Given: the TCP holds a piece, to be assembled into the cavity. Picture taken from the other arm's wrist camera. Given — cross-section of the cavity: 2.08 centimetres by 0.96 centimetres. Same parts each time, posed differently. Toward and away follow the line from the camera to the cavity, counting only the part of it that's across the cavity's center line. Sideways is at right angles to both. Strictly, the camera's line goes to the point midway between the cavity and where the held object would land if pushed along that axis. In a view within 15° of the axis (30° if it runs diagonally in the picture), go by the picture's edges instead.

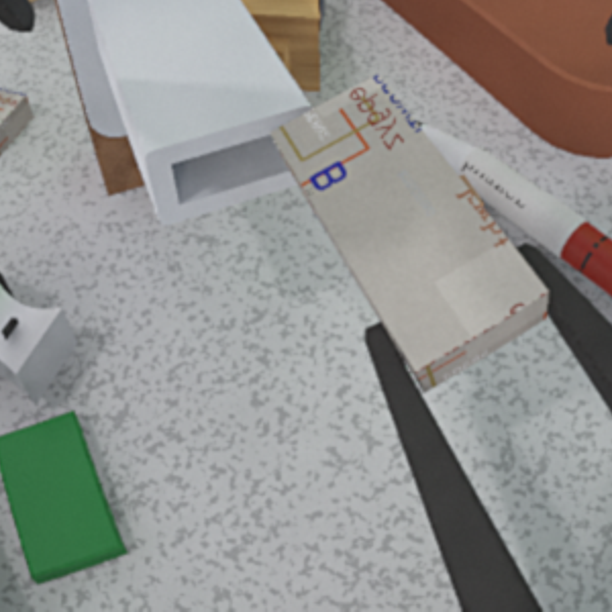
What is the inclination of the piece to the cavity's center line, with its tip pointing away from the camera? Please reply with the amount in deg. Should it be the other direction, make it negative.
-4

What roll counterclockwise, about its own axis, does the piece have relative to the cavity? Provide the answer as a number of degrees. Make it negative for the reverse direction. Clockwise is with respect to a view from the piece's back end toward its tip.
16

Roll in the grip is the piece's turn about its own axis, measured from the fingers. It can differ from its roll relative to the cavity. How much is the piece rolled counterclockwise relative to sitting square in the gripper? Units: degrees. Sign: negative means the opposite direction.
0

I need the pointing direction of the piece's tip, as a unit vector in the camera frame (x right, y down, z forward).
[-0.43, -0.63, 0.65]

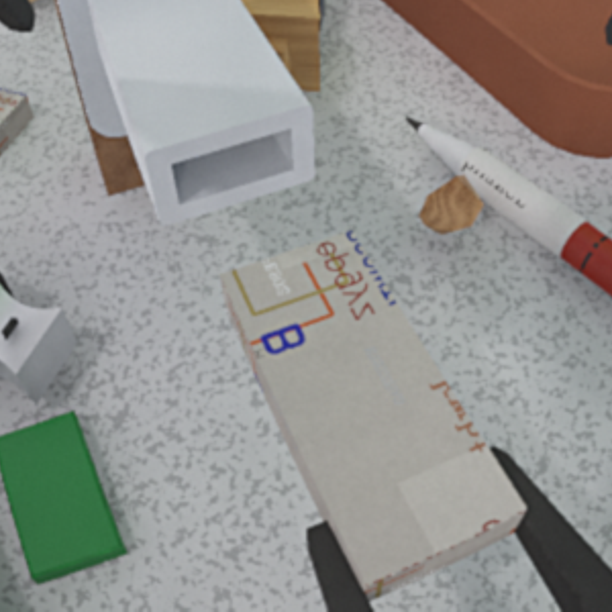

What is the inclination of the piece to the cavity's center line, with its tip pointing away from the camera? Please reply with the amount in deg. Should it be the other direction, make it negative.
0

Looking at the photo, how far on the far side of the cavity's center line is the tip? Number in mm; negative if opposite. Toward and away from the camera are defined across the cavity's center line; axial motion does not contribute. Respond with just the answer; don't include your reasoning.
0.0

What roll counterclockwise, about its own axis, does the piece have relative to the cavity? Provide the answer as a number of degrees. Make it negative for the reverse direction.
0

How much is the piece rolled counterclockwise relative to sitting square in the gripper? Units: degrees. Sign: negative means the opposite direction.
0

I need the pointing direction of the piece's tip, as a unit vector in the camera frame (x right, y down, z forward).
[-0.40, -0.60, 0.70]

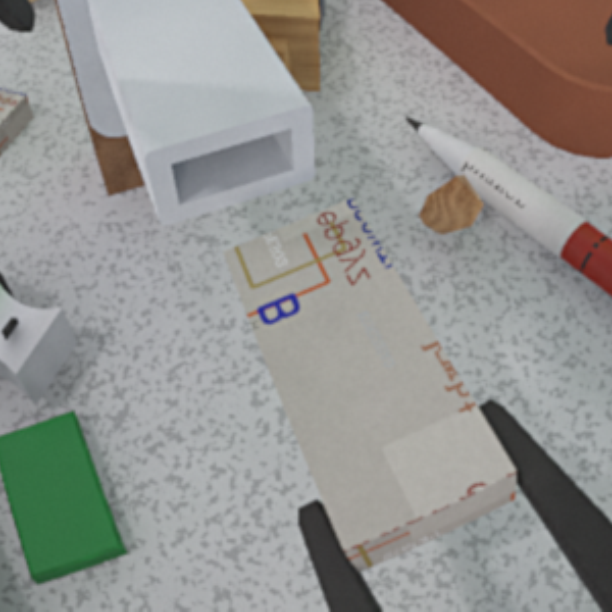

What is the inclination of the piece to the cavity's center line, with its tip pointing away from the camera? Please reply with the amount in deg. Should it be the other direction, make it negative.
5

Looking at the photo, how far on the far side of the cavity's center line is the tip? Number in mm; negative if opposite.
-1.3

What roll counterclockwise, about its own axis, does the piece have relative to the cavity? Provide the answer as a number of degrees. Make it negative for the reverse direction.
10

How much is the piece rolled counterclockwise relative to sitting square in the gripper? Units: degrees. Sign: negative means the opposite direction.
-5

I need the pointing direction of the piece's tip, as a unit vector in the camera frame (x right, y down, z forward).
[-0.35, -0.56, 0.75]

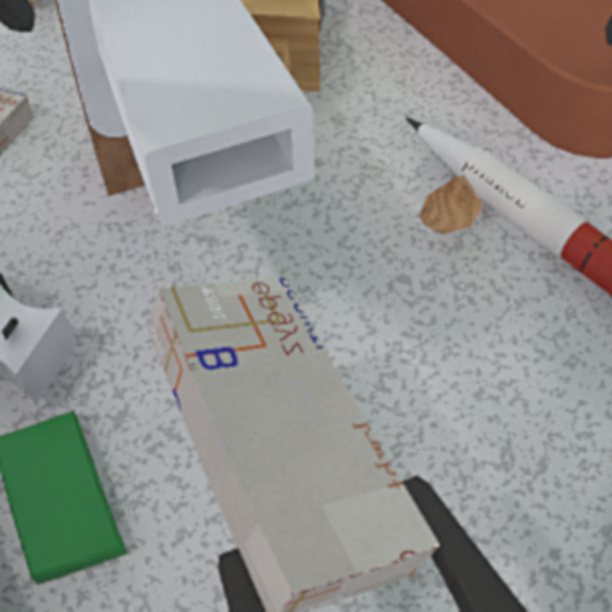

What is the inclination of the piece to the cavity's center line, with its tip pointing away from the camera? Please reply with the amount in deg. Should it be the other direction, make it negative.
1

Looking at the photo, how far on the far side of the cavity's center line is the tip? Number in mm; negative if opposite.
3.1

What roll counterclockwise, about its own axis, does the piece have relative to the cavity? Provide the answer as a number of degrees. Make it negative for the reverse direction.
-21

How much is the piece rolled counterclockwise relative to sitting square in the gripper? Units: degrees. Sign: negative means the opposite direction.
-21

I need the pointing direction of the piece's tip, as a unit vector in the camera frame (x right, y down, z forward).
[-0.42, -0.58, 0.70]

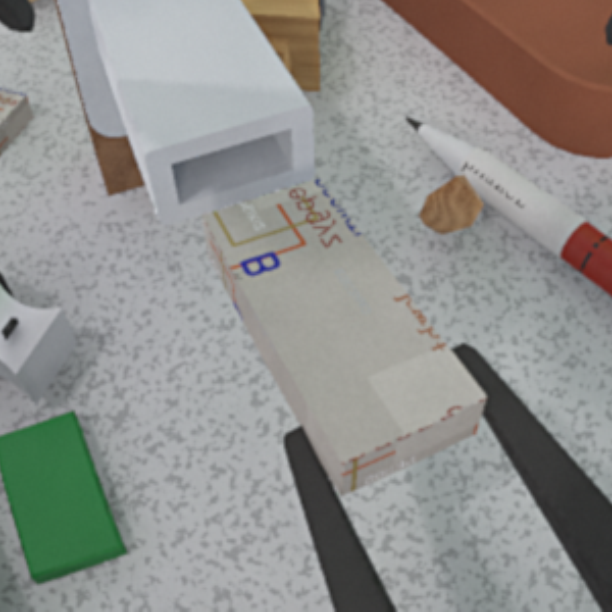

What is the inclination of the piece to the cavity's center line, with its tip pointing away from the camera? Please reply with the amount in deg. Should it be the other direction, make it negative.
3

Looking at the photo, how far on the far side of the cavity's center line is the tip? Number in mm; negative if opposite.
3.8

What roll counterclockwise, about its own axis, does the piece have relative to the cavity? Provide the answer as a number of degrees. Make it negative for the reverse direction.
-3

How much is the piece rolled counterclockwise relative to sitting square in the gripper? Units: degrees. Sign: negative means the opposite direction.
-16

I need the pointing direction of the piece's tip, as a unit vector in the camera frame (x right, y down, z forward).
[-0.44, -0.53, 0.73]

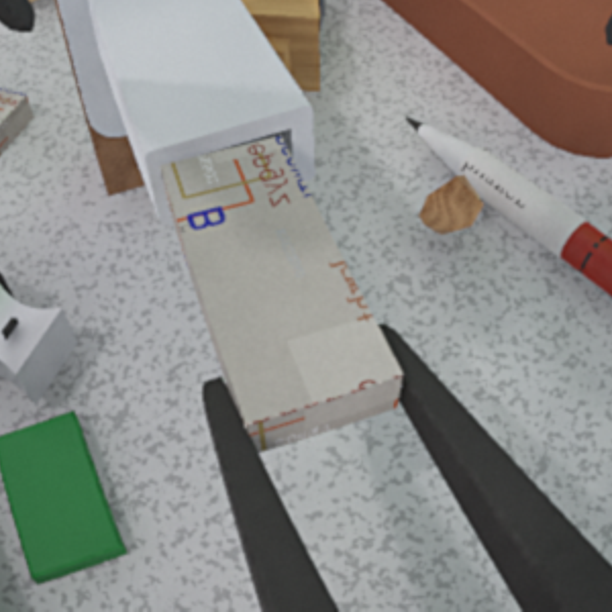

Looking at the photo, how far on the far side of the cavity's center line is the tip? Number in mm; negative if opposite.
-1.5

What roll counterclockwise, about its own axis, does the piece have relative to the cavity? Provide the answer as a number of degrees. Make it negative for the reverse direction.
-1

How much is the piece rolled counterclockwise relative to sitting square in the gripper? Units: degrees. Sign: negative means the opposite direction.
5

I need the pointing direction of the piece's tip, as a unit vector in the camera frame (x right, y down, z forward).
[-0.35, -0.61, 0.71]
